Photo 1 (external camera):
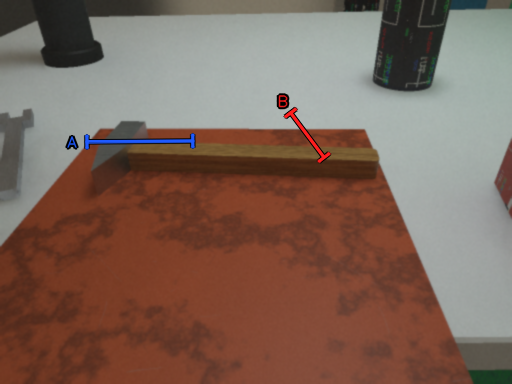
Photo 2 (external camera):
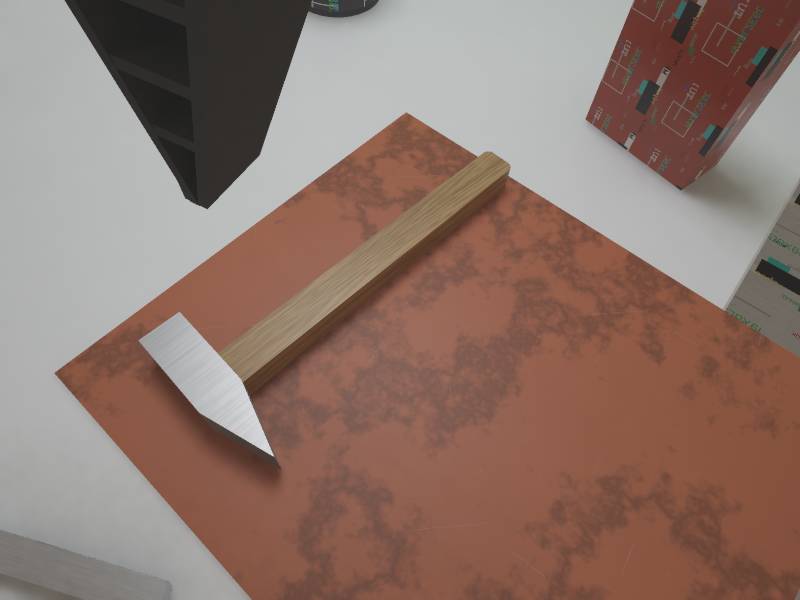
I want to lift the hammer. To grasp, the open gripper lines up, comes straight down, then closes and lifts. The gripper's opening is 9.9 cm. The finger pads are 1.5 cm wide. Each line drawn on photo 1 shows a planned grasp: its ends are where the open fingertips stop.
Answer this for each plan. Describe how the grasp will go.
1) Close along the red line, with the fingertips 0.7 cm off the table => A finger hits the hammer on the way in.
